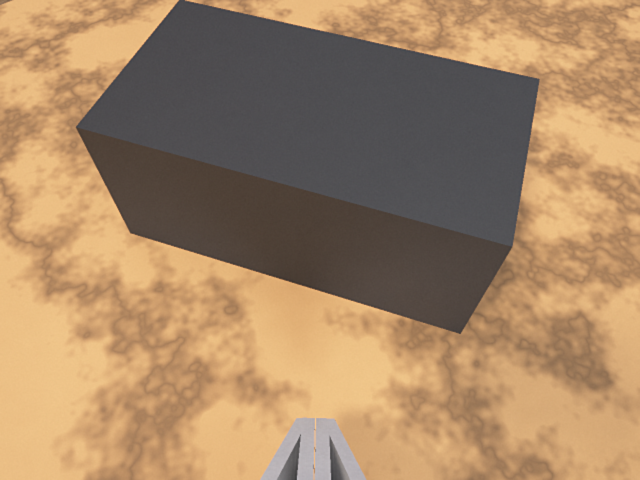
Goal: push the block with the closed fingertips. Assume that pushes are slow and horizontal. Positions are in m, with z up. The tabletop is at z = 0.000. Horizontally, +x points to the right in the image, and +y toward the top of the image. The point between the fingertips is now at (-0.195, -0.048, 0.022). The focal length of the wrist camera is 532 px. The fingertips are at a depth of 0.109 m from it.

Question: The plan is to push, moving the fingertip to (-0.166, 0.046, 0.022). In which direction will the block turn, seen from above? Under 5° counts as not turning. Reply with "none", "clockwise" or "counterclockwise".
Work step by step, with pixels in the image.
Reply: The push goes from (314, 446) to (411, 117).
In the image, it goes mostly up.
The center of mass is at (317, 162).
The push's line passes right of the center of mass.
Pushing up, right of the center of mass, turns it counterclockwise.
Answer: counterclockwise
